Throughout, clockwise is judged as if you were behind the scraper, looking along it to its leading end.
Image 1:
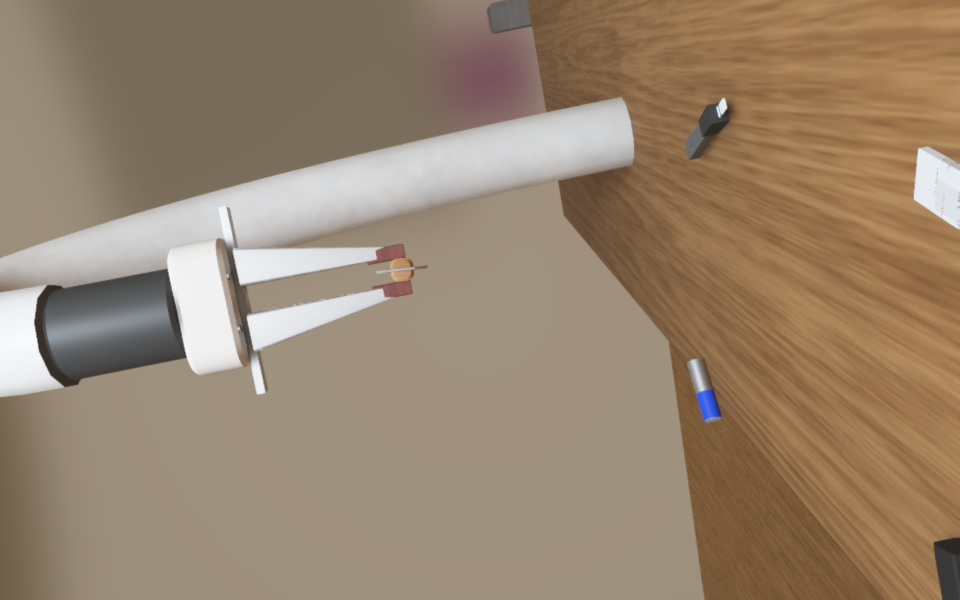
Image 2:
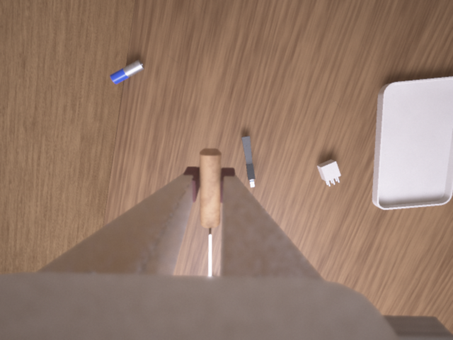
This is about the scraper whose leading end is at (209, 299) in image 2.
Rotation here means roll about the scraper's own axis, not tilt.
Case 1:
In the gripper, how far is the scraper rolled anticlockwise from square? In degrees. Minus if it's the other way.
4.5
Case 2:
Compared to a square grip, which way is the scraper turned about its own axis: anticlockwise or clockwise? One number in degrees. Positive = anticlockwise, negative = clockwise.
4.5
